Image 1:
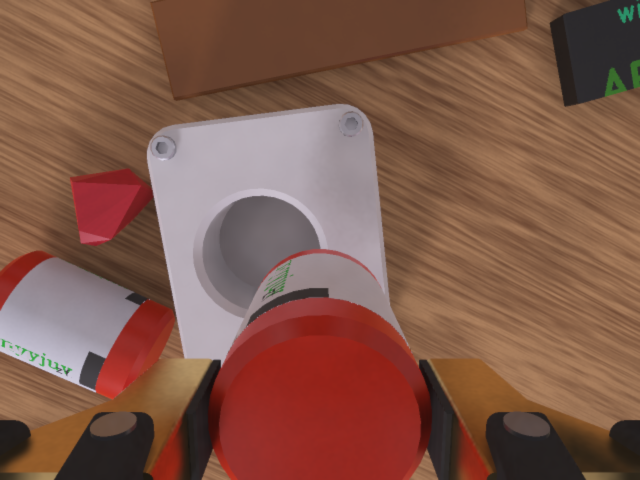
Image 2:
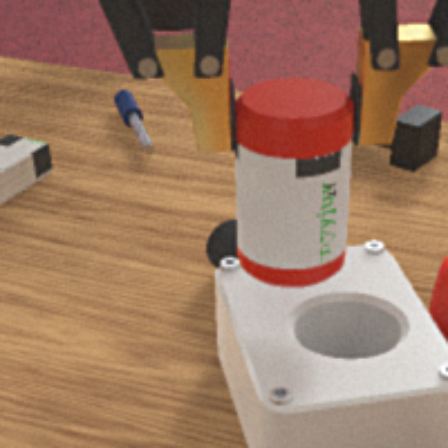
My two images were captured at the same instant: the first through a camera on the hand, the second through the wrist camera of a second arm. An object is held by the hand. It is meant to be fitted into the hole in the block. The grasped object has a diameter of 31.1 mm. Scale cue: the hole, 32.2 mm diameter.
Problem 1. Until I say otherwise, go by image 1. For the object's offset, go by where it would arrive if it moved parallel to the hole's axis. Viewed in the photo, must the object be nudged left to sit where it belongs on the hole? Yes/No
Yes
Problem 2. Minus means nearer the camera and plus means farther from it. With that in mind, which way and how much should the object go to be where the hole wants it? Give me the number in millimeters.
-6 mm
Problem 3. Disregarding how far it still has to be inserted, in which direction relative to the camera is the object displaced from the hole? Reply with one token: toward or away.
away
